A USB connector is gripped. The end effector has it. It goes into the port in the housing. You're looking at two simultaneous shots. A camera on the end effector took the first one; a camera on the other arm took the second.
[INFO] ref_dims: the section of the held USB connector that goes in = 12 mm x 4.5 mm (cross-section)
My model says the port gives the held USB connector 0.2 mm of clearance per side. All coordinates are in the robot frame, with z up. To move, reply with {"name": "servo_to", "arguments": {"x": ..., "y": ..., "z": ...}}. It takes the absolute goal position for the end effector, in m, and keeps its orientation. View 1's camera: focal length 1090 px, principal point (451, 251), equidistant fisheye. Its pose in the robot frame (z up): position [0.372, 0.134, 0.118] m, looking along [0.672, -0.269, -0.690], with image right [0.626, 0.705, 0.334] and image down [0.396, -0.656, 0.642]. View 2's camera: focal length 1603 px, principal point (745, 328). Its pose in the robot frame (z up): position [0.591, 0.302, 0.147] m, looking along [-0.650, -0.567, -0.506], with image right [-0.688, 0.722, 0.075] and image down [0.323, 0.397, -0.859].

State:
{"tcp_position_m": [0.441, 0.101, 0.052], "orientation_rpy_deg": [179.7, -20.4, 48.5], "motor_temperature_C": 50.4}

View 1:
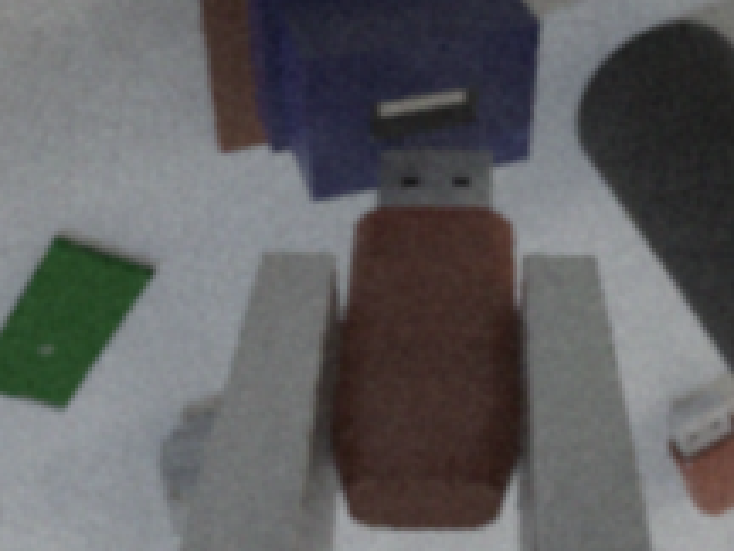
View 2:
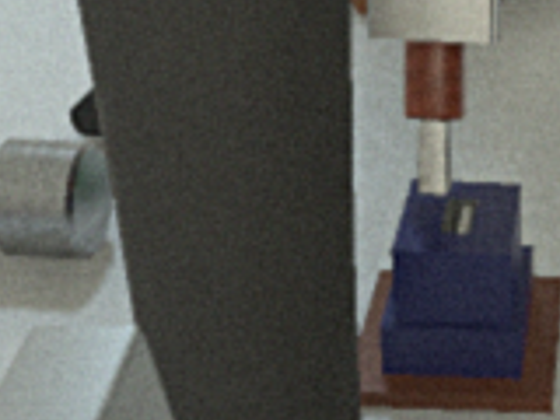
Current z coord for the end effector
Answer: 0.052
